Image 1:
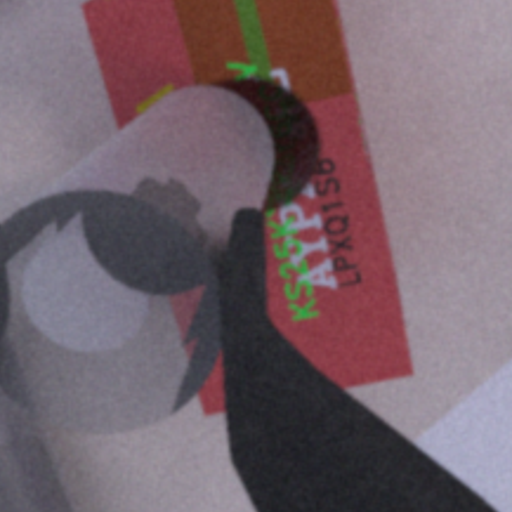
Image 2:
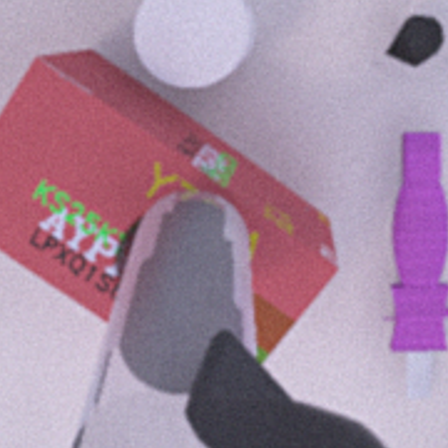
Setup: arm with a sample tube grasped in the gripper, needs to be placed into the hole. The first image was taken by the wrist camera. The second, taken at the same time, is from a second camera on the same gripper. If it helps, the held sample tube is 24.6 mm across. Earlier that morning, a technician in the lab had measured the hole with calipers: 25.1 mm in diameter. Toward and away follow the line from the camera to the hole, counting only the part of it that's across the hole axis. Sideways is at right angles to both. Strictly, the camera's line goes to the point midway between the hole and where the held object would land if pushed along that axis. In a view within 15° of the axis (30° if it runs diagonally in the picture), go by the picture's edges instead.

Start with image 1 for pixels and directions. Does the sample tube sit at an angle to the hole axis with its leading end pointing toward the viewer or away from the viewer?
away

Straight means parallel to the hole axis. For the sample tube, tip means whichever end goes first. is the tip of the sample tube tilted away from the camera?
yes

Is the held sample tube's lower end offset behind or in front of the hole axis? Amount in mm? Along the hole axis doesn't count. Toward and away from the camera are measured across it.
behind, 3 mm

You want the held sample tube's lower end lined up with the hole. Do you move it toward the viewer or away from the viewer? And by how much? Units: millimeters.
toward, 3 mm

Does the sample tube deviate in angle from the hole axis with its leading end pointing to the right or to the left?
right
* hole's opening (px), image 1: (249, 148)
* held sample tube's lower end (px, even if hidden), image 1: (204, 154)
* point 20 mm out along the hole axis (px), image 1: (240, 182)
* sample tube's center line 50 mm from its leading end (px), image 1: (158, 223)
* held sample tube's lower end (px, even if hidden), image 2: (192, 243)
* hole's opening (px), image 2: (169, 266)
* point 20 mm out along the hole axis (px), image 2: (155, 295)
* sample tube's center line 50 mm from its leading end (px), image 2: (180, 345)
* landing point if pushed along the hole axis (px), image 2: (193, 241)
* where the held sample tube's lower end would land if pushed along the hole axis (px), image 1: (205, 152)

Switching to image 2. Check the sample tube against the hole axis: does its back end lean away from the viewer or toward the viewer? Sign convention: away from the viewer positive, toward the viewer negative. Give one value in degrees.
2

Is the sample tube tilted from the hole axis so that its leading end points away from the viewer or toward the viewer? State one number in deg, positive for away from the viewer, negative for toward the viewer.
-2

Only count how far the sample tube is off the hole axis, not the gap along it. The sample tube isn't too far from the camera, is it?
No, it isn't.
